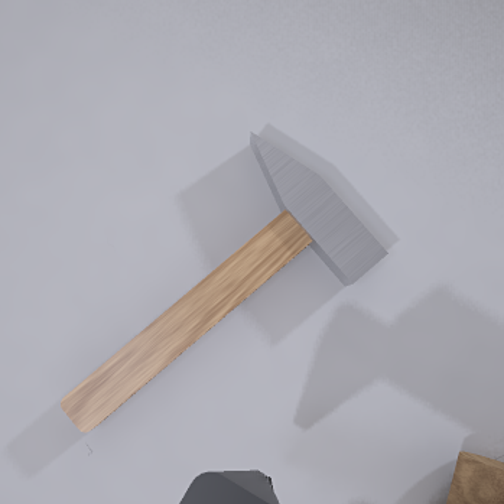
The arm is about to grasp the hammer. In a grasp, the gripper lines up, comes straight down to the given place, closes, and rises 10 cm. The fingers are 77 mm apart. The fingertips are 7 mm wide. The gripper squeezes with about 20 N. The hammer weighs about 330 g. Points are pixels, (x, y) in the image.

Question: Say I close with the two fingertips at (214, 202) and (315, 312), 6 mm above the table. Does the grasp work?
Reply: Yes.
